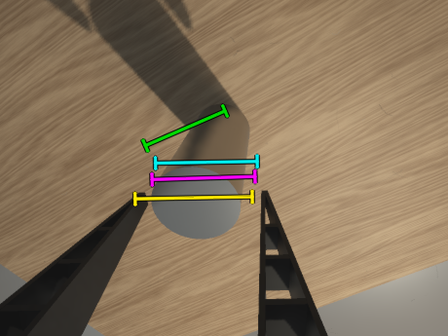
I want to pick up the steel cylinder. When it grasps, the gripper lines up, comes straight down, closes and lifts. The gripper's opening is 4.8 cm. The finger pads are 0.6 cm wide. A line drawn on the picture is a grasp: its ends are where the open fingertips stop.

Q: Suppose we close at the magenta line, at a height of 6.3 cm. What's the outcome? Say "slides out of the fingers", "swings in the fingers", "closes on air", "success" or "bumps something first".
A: success
